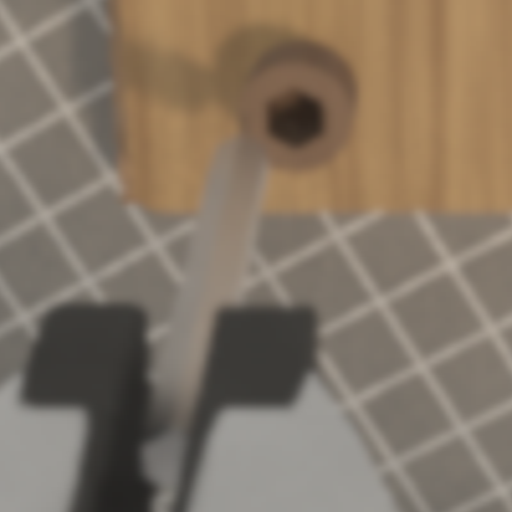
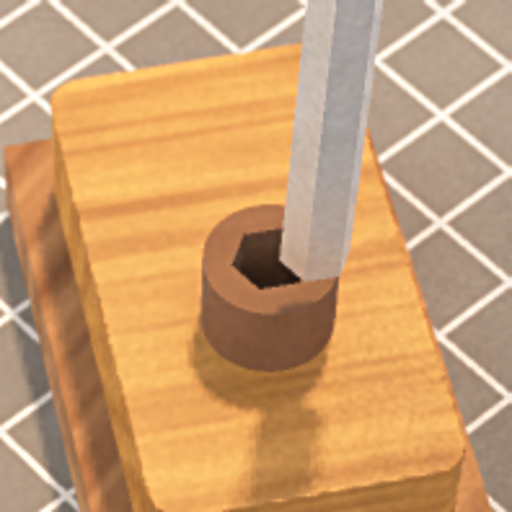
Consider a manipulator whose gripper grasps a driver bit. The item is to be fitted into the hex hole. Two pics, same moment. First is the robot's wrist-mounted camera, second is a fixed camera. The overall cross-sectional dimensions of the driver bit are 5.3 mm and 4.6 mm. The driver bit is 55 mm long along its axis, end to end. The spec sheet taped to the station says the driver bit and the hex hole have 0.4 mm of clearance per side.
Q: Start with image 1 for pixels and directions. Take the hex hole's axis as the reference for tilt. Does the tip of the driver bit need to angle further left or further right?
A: Further right
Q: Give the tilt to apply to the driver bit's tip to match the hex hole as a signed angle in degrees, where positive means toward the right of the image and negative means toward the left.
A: +2°
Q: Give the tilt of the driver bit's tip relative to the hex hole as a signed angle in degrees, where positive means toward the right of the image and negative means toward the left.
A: -2°
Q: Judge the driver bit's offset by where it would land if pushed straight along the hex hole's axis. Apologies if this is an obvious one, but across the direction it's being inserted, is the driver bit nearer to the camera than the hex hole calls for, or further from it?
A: further
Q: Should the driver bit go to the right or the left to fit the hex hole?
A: It should go to the right.
